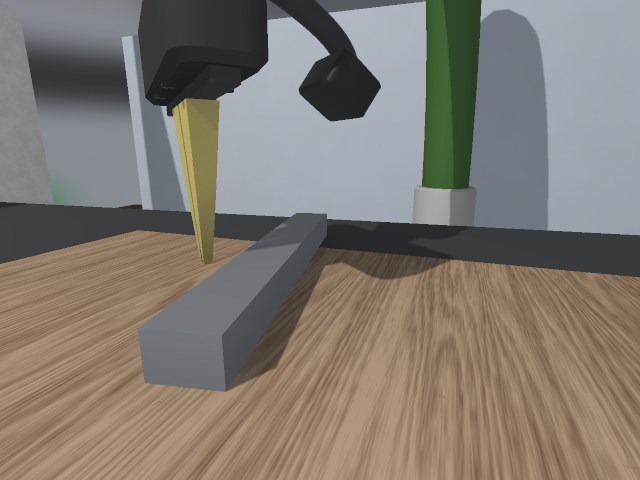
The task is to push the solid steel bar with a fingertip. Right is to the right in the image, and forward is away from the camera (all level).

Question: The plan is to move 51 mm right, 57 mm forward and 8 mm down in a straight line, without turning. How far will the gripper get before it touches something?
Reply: About 22 mm
